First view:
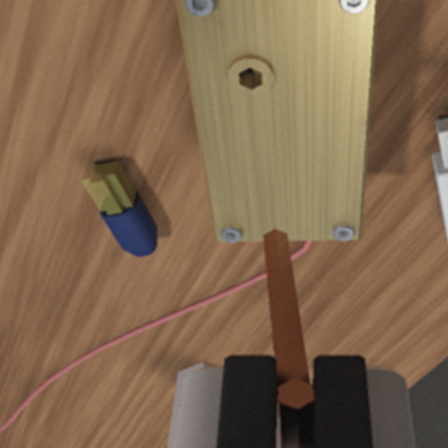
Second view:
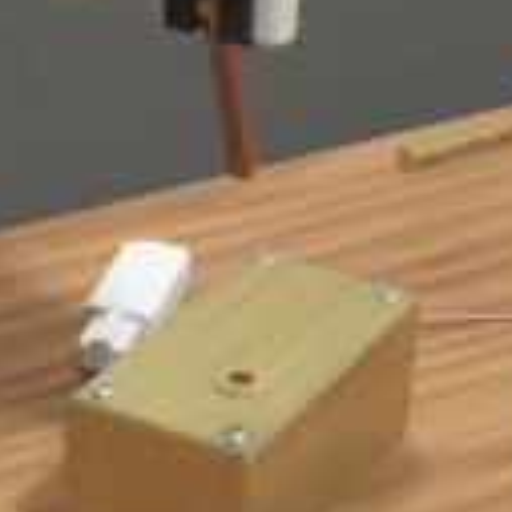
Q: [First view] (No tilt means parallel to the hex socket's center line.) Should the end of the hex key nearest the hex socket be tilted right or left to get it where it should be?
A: right
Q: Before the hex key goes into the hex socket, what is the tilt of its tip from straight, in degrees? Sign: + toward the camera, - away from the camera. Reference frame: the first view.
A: -14°
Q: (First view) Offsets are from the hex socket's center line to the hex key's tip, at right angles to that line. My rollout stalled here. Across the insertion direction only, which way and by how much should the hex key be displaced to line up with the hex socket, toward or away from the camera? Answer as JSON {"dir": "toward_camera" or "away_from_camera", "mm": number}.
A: {"dir": "toward_camera", "mm": 7.0}
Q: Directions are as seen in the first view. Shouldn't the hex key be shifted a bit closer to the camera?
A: Yes
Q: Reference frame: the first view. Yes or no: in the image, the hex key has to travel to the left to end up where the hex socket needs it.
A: Yes
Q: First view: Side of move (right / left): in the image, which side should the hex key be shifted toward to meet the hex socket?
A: Left
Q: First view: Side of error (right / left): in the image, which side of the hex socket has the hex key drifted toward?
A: Right
